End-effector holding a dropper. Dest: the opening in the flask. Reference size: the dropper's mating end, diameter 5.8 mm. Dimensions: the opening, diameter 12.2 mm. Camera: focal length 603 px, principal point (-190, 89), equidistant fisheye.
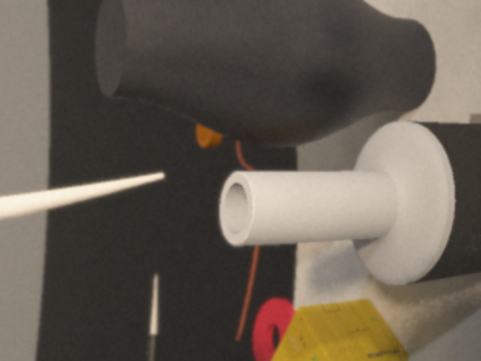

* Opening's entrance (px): (235, 208)
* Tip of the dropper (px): (162, 175)
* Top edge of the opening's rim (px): (236, 182)
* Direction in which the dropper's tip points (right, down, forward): [0.99, -0.15, -0.06]
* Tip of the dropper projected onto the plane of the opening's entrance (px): (235, 176)
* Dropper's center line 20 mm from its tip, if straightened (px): (82, 173)
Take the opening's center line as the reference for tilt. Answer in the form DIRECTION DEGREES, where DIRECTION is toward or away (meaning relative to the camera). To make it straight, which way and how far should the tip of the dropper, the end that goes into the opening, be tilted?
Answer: toward 6
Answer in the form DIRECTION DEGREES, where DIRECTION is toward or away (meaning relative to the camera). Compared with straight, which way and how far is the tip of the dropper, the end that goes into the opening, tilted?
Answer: away 6
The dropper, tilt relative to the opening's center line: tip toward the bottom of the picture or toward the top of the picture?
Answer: Up
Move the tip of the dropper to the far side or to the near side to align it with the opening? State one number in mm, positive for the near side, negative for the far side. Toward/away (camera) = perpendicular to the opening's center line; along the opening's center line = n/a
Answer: 0.6
